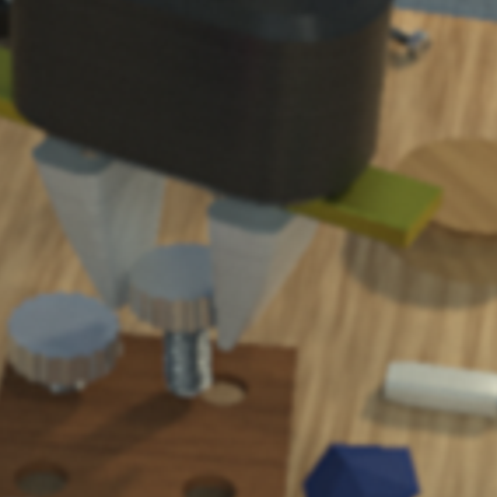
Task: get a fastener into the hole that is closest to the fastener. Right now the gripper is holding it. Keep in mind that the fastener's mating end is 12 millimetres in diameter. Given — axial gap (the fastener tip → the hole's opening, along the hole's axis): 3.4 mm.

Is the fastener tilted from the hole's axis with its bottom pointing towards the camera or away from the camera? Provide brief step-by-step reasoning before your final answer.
Bottom at (188, 383)
30 mm back along its center line: (184, 284)
If it were straight, that would be at (192, 289)
The difference has a component of 5.7 px away from the camera
At about 2.34 px/mm, that's 5.7 / 2.34 = 2.4 mm
Its back end leans asin(2.4 / 30) = 5° that way, so its bottom points towards the camera
=> towards
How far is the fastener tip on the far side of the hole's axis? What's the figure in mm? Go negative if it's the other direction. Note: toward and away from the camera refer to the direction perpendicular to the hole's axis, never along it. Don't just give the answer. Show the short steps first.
Bottom at (188, 383), hole at (222, 387)
Gap along the axis ≈ 3.4 mm
Pushed straight in, it lands at (187, 393)
Its miss has a component of 7.4 px towards the camera
Scale that way ≈ 2.4 px/mm
Offset = 7.4 / 2.4 = 3.1 mm
=> -3.1
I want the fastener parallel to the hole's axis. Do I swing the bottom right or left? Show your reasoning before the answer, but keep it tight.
Bottom at (188, 383)
30 mm back along its center line: (184, 284)
If it were straight, that would be at (192, 289)
The difference has a component of 8.1 px left
At about 4.0 px/mm, that's 8.1 / 4.0 = 2.0 mm
Its back end leans asin(2.0 / 30) = 4° that way, so its bottom points right
=> left
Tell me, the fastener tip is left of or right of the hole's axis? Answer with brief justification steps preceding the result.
Bottom at (188, 383), hole at (222, 387)
Gap along the axis ≈ 3.4 mm
Pushed straight in, it lands at (187, 393)
Its miss has a component of 34.1 px left
Scale that way ≈ 3.85 px/mm
Offset = 34.1 / 3.85 = 8.9 mm
=> left
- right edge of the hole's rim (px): (247, 389)
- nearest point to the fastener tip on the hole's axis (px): (222, 377)
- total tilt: 6°
